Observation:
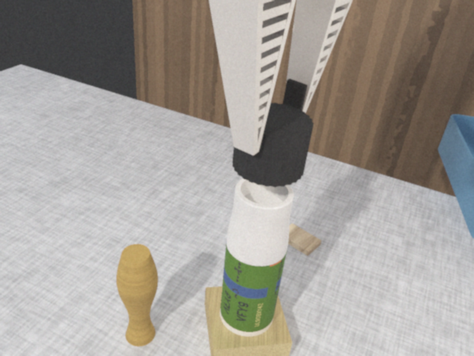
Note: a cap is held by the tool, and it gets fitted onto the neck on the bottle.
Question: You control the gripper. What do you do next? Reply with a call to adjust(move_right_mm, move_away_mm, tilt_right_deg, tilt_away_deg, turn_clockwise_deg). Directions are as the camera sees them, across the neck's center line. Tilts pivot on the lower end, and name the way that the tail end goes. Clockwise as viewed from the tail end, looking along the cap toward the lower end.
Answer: adjust(0.0, -0.2, 0, 0, 0)
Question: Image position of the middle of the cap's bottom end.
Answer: (268,166)
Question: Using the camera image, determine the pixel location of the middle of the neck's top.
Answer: (264,190)
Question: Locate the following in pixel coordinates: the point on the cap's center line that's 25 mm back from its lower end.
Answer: (275,119)
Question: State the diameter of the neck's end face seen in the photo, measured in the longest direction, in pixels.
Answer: 57 px
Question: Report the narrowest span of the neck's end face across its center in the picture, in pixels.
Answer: 32 px
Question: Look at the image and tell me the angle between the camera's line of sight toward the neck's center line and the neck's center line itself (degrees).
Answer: 55 degrees
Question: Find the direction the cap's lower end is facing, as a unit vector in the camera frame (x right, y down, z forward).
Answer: [-0.09, 0.83, 0.56]
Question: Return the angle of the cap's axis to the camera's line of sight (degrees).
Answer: 58 degrees
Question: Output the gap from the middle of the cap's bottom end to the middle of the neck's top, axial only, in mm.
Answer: 14.1 mm
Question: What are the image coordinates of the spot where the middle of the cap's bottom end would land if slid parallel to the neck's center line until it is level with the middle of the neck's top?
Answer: (264,189)
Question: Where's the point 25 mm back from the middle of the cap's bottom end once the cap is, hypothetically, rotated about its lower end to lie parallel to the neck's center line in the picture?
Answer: (274,119)
